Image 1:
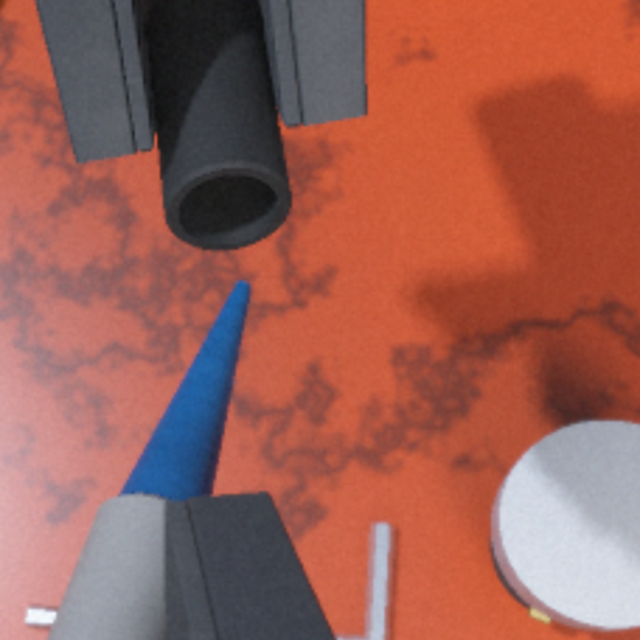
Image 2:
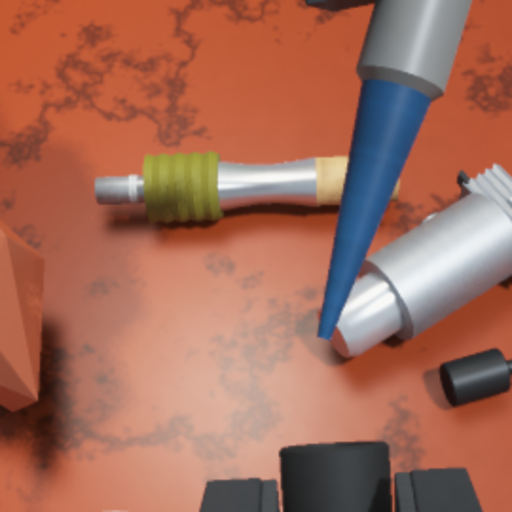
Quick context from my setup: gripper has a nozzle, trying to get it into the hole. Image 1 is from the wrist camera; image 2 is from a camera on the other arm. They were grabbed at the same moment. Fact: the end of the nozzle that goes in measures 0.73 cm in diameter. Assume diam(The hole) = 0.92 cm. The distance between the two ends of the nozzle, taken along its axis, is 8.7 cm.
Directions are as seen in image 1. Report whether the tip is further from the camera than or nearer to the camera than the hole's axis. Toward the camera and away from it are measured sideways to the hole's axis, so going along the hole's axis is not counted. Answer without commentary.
nearer
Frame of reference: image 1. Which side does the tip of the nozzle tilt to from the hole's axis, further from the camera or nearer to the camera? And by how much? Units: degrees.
6° further
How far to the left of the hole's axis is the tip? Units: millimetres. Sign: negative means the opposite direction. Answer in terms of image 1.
-0.4
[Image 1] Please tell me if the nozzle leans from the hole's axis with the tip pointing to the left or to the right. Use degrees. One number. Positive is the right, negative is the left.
20
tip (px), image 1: [243, 287]
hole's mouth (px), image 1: [228, 210]
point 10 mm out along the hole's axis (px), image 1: [239, 293]
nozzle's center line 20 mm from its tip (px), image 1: [178, 464]
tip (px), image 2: [323, 338]
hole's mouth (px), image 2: [333, 444]
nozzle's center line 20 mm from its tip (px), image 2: [379, 148]
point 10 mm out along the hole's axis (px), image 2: [328, 350]
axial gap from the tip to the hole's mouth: 11.2 mm
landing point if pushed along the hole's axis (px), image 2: [329, 445]
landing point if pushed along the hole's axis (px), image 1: [230, 194]
